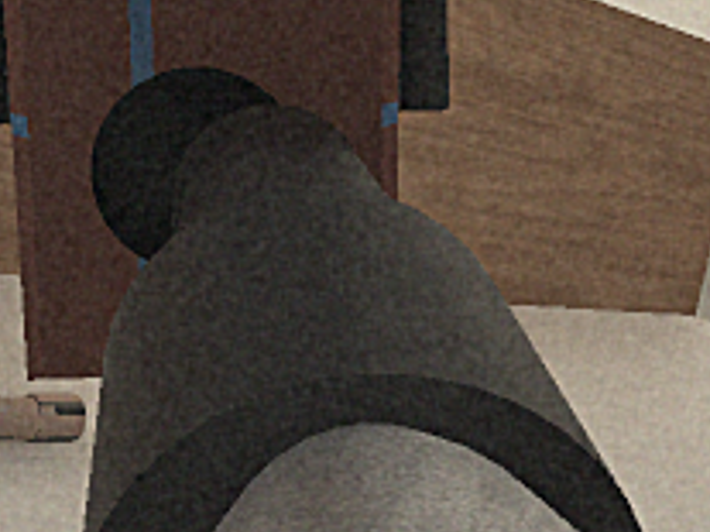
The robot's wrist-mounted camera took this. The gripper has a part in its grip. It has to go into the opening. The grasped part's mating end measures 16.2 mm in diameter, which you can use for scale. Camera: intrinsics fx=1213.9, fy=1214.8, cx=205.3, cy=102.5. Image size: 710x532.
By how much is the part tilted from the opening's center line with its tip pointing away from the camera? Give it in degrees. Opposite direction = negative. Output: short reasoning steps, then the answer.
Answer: If it were straight, the part would be seen about 16° from end-on
It's seen about 20° from end-on
Its back end leans 20 - 16 = 4° further from the camera, so its tip points nearer to the camera
Answer: -4
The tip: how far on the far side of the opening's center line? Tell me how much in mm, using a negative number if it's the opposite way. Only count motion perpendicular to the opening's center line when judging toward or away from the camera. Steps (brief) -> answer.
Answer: Tip at (267, 186), opening at (196, 171)
Gap along the axis ≈ 0.6 mm
Pushed straight in, it lands at (267, 184)
Its miss has a component of 23.5 px further from the camera
Scale that way ≈ 11.31 px/mm
Offset = 23.5 / 11.31 = 2.1 mm
Answer: 2.1
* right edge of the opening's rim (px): (302, 155)
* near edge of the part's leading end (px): (256, 111)
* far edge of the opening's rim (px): (212, 271)
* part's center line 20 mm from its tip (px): (288, 283)
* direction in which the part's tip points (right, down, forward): [-0.02, -0.27, 0.96]
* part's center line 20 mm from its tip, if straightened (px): (287, 263)
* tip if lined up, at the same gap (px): (197, 173)
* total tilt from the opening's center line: 4°
